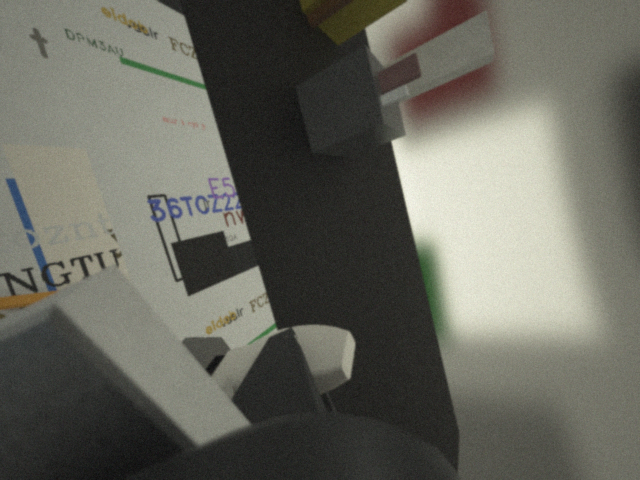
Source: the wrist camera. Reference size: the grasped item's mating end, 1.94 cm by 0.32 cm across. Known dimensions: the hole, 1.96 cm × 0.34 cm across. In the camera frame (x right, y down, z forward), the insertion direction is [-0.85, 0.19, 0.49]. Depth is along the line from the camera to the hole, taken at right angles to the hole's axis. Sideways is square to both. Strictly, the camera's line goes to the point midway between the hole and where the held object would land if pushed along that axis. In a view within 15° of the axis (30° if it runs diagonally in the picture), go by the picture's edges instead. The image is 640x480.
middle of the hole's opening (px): x=205, y=376
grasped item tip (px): x=220, y=369
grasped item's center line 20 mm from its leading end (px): x=272, y=363
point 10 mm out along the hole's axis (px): x=224, y=378
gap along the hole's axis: 14.3 mm
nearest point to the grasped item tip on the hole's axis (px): x=233, y=379
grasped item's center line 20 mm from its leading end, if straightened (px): x=269, y=373

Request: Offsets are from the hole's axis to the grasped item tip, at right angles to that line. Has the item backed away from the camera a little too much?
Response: No

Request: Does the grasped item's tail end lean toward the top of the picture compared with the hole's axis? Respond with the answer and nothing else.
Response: yes

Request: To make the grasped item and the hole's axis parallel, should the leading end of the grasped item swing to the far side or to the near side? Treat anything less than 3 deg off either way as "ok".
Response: ok

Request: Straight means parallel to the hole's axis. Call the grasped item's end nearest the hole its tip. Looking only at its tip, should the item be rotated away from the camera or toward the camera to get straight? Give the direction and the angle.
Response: Away from the camera, 2°
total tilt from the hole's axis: 8 deg
